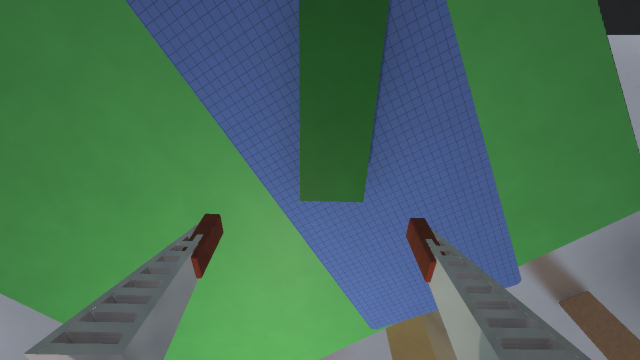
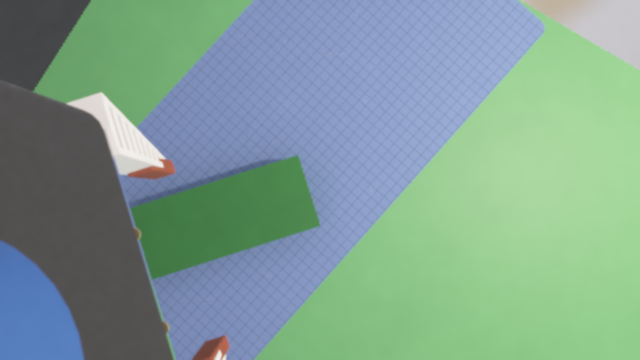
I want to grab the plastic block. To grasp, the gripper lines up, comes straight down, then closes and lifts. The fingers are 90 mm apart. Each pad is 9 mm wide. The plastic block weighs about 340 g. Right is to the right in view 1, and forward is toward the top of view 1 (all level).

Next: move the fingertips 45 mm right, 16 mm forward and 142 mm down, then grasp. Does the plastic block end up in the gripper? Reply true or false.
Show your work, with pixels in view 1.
Open fingertips: (317, 114) and (414, 116)
Their height above the table: 18 mm
Way in: a finger hits the plastic block at (309, 112).
Answer: false

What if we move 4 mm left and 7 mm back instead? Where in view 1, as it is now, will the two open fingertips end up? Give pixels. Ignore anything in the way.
(216, 235) and (396, 239)

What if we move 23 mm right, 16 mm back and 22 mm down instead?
(277, 222) and (430, 225)

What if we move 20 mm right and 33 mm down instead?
(273, 188) and (423, 191)

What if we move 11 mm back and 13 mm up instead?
(217, 259) and (411, 262)
